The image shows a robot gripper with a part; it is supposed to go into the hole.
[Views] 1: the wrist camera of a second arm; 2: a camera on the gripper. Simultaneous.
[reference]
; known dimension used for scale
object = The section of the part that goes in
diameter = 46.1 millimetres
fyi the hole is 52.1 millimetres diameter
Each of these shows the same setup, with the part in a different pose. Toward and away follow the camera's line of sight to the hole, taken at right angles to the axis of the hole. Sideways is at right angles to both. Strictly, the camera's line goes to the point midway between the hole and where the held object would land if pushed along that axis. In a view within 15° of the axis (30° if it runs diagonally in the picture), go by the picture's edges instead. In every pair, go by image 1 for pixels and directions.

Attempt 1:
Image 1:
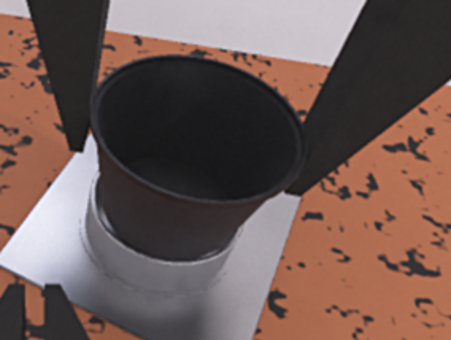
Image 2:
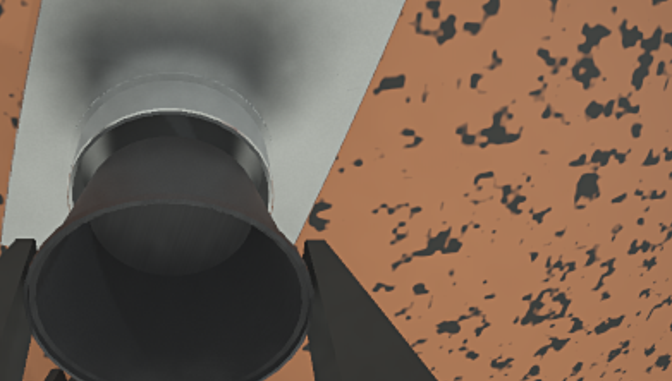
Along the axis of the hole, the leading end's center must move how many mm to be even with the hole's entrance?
0 mm

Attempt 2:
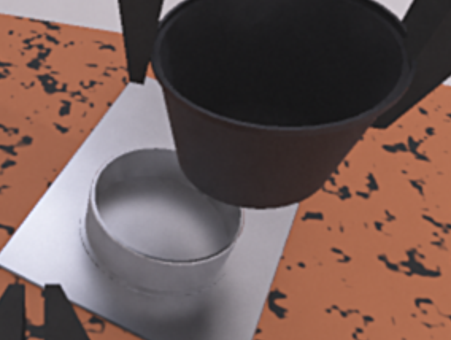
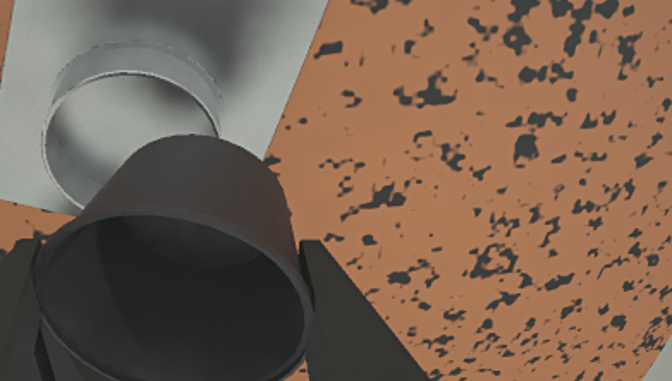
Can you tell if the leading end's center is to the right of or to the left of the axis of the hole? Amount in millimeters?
Right, 20 mm
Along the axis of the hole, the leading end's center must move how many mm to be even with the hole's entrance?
28 mm

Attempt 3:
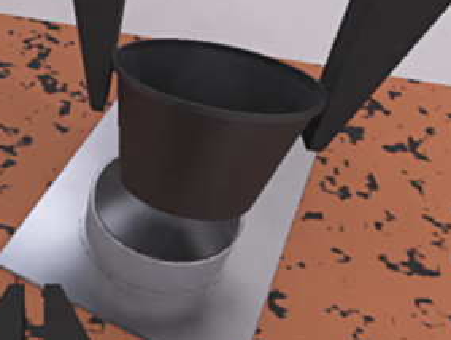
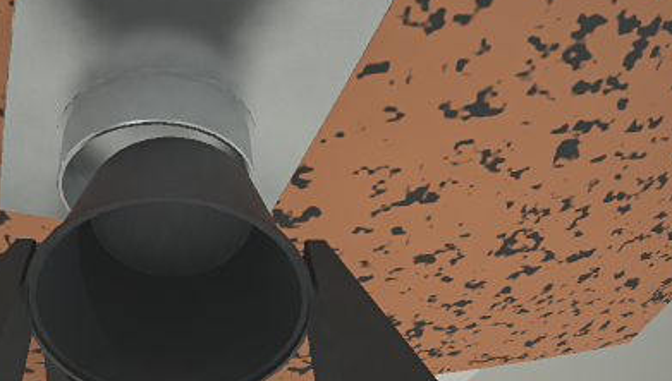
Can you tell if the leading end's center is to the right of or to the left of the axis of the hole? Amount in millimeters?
Right, 4 mm
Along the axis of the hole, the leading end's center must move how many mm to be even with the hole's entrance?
9 mm

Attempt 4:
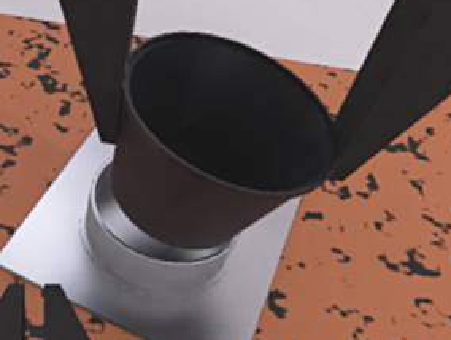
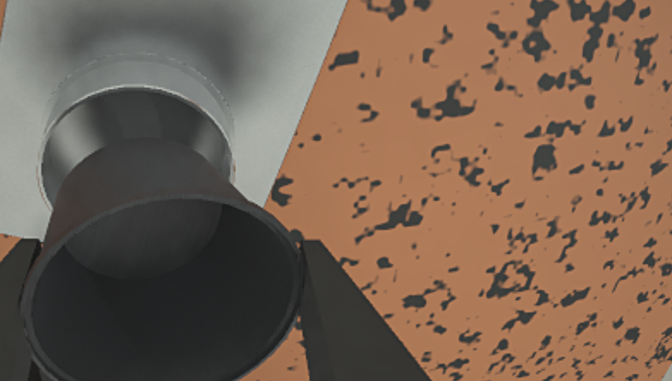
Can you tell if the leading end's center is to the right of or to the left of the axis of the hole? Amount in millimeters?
Right, 2 mm
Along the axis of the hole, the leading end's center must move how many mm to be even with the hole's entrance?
10 mm

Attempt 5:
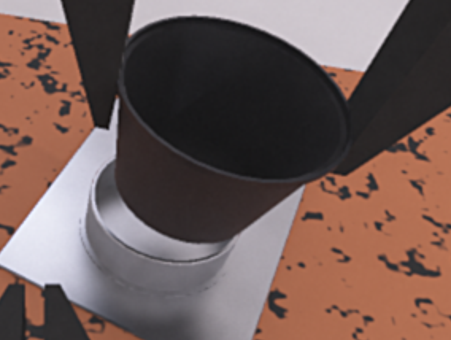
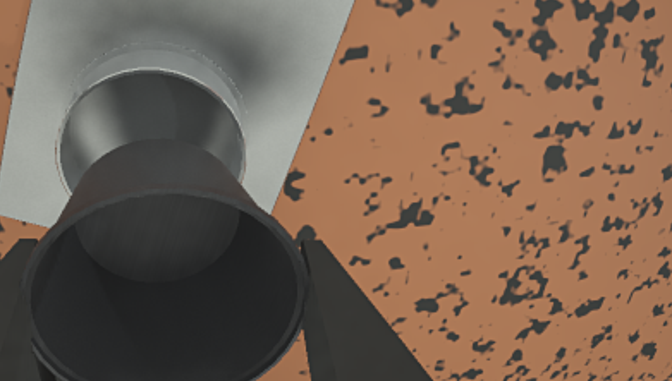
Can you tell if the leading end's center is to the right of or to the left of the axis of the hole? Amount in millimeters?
Right, 4 mm
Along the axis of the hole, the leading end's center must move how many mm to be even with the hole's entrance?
17 mm
